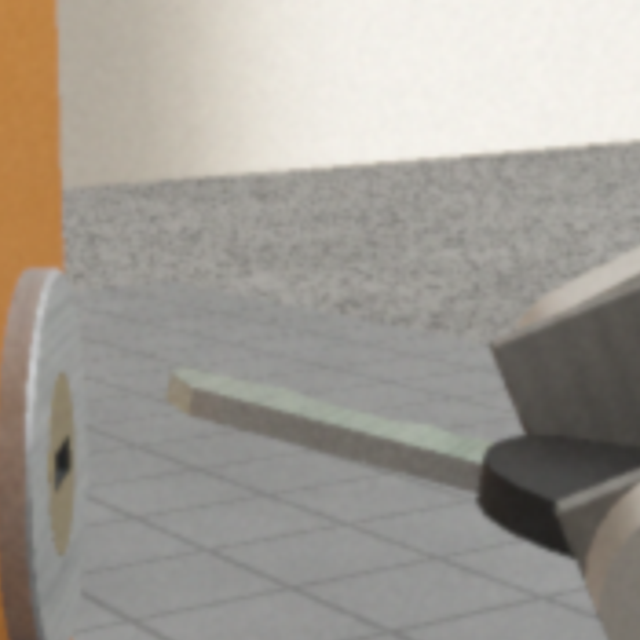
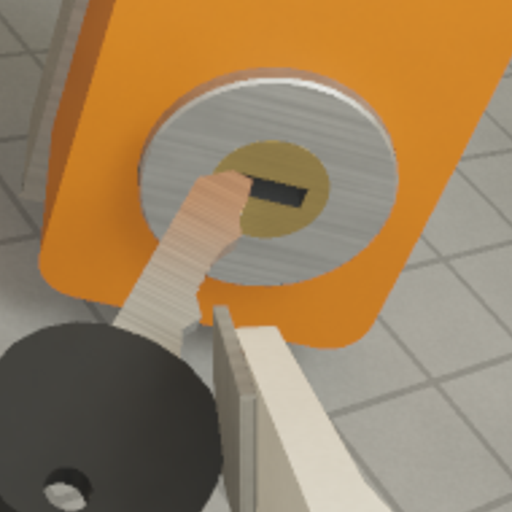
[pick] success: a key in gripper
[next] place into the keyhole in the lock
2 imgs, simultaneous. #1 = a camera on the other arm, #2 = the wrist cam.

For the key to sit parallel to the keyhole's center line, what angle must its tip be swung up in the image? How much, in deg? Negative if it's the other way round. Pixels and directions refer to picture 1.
-15
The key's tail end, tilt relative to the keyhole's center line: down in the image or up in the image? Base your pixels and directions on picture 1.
down
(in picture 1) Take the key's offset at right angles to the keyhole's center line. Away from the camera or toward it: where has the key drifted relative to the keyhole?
Toward it
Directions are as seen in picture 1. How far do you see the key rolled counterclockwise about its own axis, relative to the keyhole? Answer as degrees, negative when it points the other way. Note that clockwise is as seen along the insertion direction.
0
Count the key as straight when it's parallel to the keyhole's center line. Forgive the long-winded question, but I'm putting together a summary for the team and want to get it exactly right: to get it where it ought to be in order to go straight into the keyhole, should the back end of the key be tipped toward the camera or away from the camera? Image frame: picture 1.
Away
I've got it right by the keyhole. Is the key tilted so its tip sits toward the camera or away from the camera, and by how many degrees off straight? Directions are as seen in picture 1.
Tip away from the camera, 18°
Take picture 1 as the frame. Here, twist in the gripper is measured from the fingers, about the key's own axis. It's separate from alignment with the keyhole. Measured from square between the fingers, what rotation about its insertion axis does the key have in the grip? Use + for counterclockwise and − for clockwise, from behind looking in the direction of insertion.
-14°
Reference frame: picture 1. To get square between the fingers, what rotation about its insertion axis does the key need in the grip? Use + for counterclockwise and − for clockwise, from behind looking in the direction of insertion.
14°
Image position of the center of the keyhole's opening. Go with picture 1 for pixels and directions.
(62, 462)
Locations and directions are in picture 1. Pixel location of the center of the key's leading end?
(175, 383)
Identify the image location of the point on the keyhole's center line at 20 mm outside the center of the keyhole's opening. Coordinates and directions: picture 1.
(327, 455)
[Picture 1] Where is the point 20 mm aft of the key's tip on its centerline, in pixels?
(436, 452)
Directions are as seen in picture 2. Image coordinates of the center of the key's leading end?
(239, 181)
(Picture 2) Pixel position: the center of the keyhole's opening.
(269, 190)
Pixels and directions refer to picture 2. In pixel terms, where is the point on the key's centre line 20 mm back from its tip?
(163, 320)
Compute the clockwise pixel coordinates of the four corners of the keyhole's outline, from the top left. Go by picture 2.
(237, 172), (308, 189), (300, 208), (229, 191)
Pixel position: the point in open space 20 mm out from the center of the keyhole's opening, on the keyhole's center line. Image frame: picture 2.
(282, 314)
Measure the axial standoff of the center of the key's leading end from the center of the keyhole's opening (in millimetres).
9.3
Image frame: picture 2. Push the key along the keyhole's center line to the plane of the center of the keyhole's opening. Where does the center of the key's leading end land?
(234, 129)
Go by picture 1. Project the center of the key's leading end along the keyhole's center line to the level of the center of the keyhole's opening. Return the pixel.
(47, 387)
